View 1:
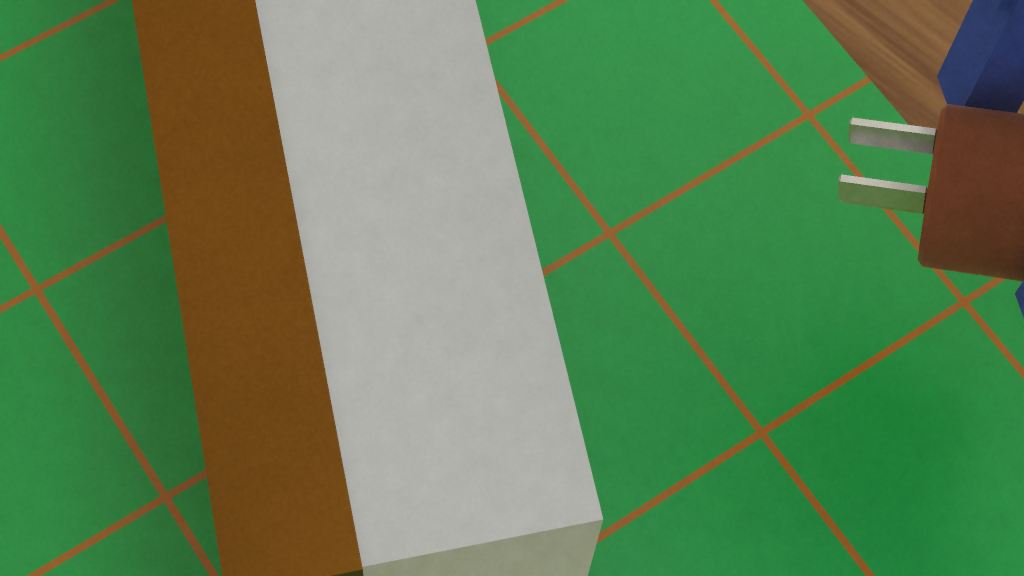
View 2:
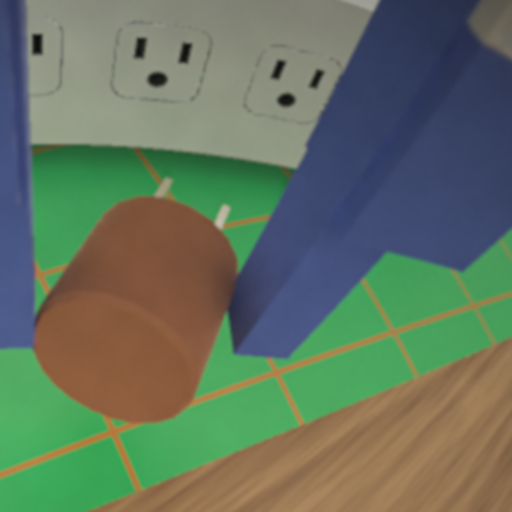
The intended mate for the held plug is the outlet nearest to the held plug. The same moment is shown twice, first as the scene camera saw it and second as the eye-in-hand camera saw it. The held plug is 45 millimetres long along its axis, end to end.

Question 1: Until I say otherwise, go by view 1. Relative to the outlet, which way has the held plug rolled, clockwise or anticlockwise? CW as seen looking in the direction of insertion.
clockwise
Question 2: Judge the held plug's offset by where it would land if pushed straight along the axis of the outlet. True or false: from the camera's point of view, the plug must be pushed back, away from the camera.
True
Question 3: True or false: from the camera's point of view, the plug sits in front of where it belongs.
True
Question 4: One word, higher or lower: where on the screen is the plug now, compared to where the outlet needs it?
lower
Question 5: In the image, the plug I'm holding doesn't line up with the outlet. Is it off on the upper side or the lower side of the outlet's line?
lower
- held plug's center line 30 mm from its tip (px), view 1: [1006, 196]
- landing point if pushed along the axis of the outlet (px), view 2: [152, 60]
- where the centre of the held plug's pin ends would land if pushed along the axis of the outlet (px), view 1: [503, 233]
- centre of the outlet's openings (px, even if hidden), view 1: [500, 224]
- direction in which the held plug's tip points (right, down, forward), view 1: [-0.96, -0.15, 0.22]
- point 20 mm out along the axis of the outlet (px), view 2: [170, 102]
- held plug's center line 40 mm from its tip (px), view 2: [120, 345]
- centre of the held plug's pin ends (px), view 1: [842, 173]
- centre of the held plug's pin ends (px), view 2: [186, 219]
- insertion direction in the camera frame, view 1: [-0.98, 0.18, -0.12]
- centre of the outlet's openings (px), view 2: [160, 64]
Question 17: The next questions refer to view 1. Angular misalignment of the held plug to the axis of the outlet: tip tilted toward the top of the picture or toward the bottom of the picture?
up
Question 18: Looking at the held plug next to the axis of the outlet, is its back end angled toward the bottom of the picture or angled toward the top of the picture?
down
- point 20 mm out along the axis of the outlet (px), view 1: [605, 205]
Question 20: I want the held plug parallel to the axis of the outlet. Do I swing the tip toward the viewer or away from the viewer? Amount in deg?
toward, 21°
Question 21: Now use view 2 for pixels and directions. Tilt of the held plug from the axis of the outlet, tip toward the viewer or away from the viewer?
away
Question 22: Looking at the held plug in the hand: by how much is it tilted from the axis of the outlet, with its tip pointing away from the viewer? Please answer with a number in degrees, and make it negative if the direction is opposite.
19
